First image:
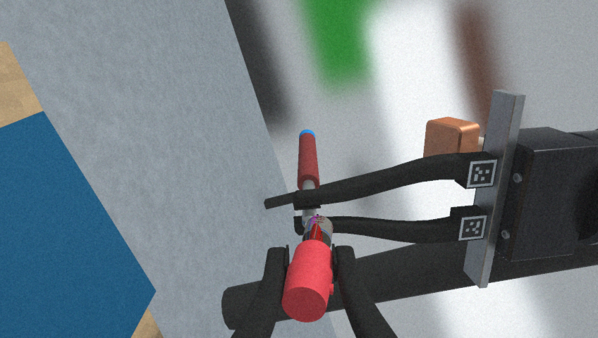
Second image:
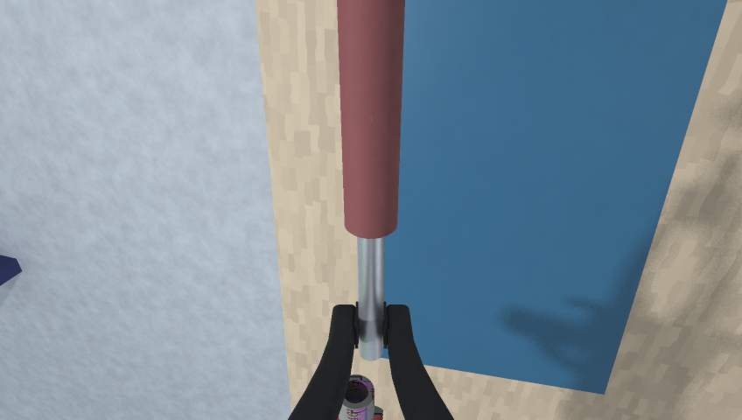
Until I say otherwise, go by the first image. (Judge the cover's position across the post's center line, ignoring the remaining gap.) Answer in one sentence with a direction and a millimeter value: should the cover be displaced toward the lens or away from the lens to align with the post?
It should be displaced 5.1 mm away from the lens.
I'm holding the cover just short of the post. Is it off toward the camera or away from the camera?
It's off toward the camera.
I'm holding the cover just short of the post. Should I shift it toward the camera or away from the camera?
I should shift it away from the camera.
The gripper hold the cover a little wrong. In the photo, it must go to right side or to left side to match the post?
Left side
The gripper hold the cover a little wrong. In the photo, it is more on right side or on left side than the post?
Right side
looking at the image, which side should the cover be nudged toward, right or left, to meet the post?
left
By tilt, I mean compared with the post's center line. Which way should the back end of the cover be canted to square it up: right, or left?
It should be canted right.
